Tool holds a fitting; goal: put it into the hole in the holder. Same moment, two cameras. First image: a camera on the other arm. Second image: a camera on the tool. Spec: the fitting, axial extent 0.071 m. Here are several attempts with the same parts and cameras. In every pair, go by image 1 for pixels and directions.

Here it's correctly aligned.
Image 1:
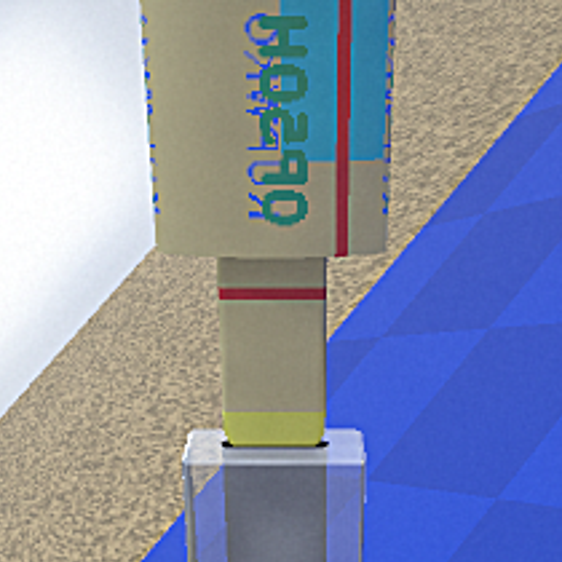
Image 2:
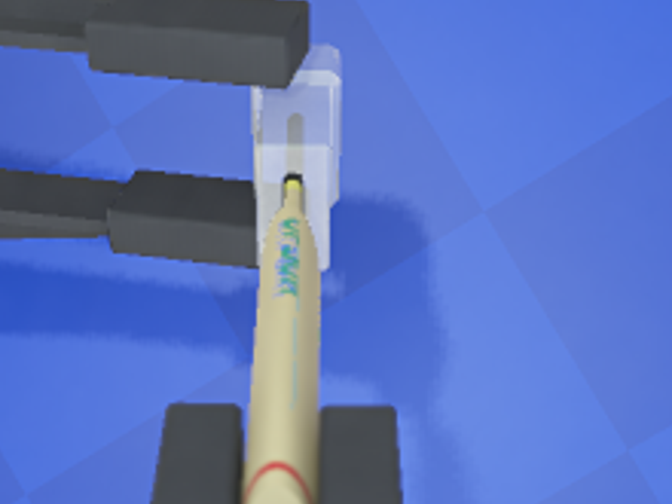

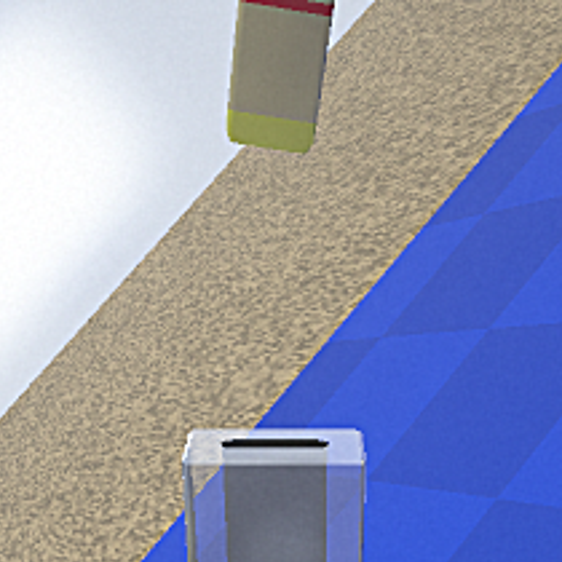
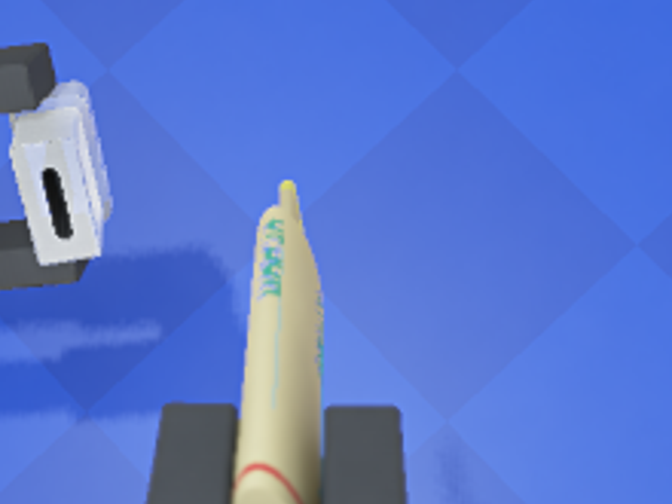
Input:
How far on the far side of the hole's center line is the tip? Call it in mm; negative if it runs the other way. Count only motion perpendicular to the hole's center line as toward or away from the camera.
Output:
+34.2
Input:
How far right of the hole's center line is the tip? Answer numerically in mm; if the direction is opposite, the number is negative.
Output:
-0.2
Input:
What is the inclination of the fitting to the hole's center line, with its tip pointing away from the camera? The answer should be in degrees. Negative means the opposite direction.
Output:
+11
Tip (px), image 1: (268, 146)

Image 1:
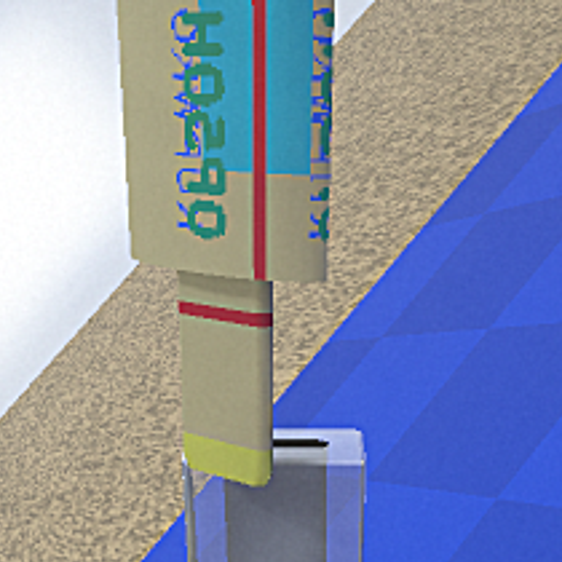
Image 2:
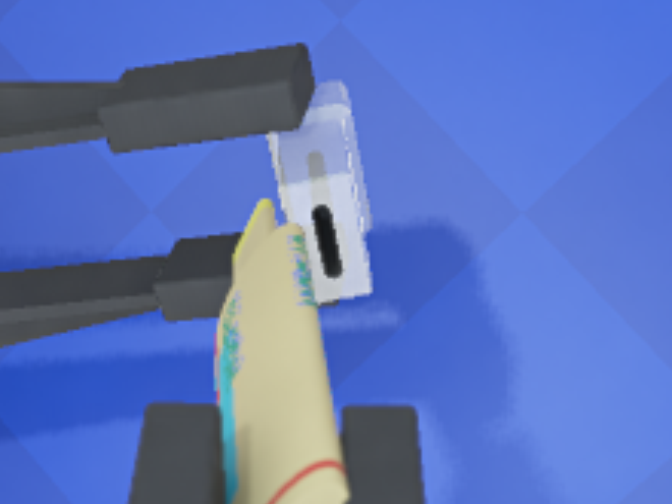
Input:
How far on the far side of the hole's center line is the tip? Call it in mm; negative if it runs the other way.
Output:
-9.6
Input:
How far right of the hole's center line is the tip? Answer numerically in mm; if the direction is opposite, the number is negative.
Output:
-4.9
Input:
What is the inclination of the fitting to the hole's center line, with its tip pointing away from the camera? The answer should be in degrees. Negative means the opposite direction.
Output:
-2
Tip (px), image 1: (227, 474)

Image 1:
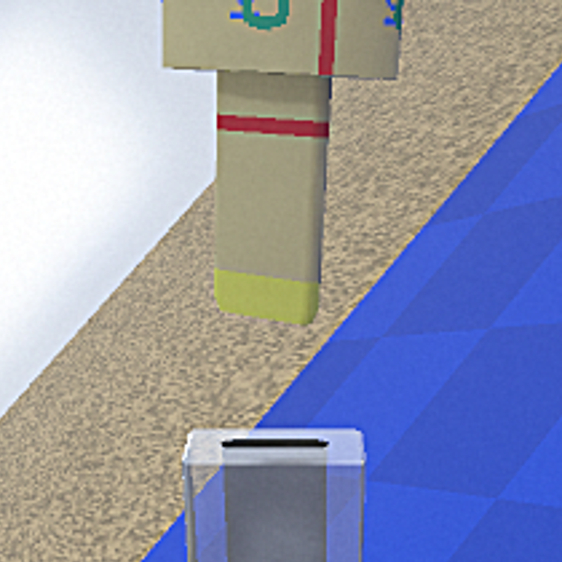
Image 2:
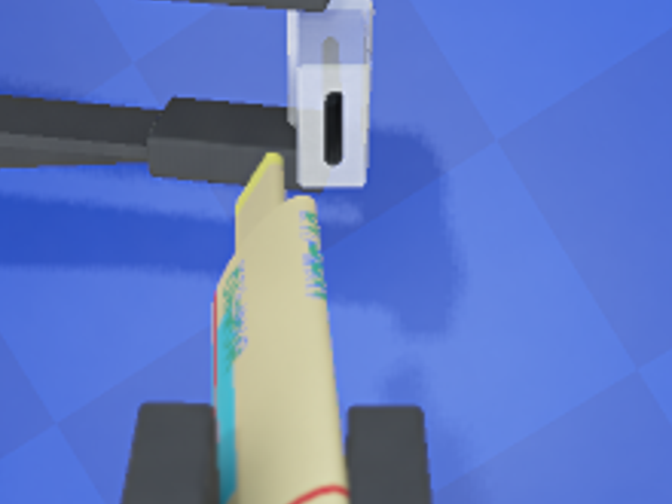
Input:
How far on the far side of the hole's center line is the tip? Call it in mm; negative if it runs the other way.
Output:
-10.8
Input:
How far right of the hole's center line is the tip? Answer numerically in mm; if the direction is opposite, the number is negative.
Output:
-0.7
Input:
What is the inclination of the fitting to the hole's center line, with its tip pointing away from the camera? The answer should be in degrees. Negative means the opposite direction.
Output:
-2
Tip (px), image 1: (265, 316)

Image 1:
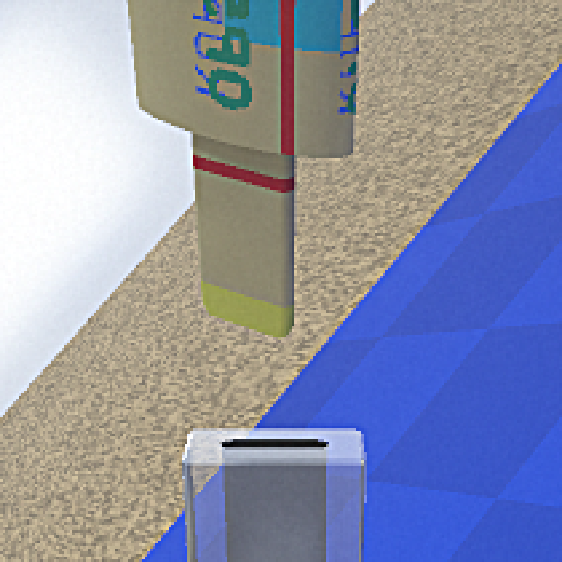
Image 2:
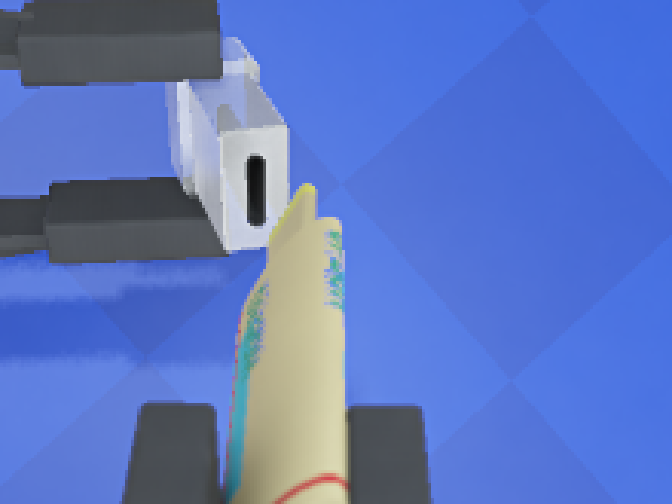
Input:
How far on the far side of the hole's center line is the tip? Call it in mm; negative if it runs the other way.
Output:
+2.0
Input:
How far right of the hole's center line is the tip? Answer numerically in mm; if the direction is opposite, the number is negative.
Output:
-2.5
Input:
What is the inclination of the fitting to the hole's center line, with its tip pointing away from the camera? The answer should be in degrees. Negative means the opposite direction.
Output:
+17
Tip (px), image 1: (248, 322)

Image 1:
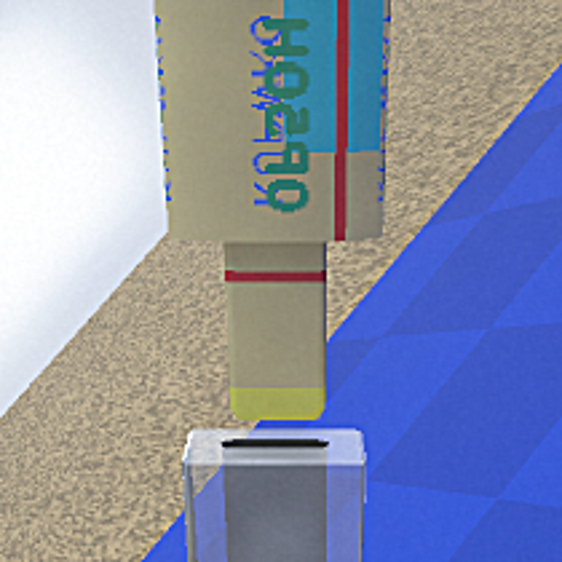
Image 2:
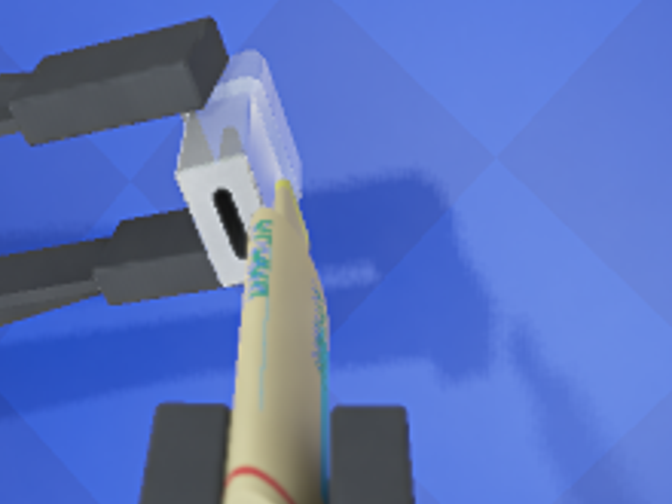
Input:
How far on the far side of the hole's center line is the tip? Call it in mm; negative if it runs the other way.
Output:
+8.8
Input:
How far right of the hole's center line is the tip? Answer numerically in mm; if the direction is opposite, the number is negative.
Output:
+0.4
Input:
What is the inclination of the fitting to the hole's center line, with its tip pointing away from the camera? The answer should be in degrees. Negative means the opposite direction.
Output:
0
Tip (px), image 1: (278, 417)
